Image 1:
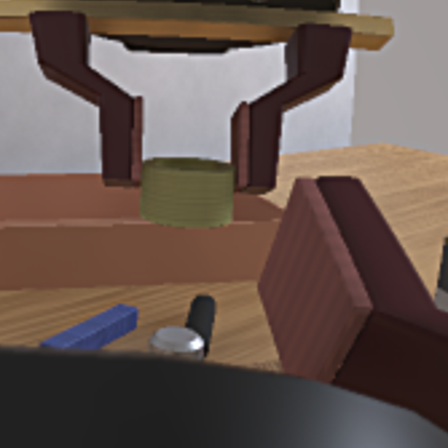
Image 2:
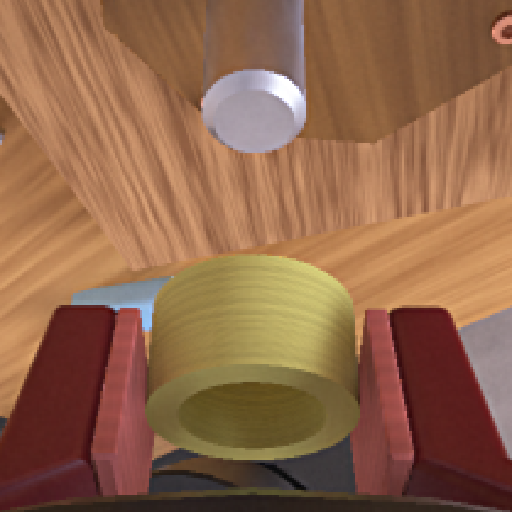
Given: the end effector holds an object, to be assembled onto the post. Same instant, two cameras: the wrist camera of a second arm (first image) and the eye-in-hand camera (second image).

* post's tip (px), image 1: [177, 334]
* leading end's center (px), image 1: [185, 216]
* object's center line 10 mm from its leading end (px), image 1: [187, 180]
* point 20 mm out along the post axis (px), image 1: [182, 268]
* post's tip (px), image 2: [254, 122]
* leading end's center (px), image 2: [253, 315]
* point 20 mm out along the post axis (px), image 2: [253, 229]
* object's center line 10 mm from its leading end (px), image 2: [253, 385]
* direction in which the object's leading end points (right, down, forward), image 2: [0.00, -0.89, 0.45]
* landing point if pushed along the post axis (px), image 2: [254, 118]
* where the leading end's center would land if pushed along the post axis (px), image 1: [177, 333]
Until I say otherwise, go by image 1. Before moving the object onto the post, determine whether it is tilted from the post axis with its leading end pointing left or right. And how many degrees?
0 deg
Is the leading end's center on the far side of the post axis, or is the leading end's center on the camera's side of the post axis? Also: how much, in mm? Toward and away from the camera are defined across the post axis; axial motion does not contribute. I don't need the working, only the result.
far side, 0.8 mm
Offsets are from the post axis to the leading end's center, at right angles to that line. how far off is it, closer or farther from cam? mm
farther, 0.8 mm
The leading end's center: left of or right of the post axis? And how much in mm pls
0.0 mm
